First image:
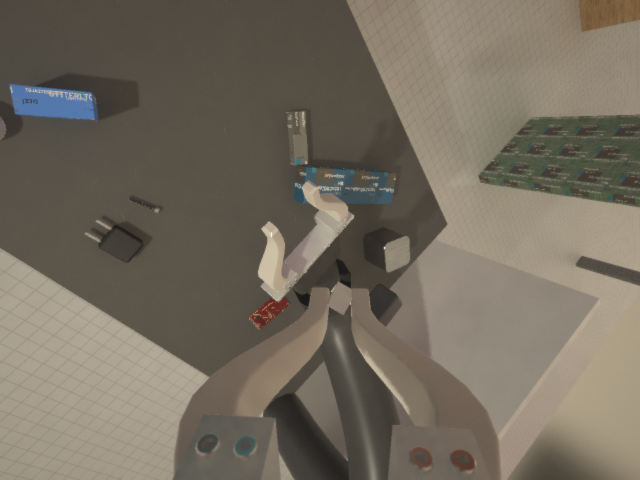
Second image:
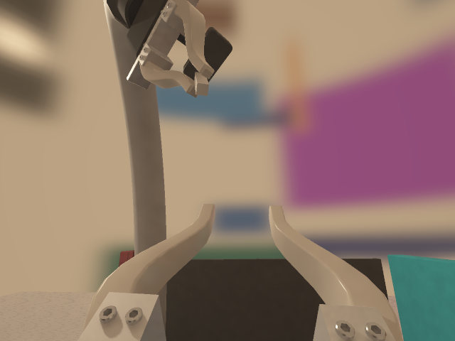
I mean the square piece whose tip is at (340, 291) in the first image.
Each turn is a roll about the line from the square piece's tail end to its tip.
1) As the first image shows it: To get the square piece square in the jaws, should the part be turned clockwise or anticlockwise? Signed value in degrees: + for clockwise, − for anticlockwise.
-28
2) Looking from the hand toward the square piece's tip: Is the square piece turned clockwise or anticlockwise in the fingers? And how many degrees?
Clockwise, 28°
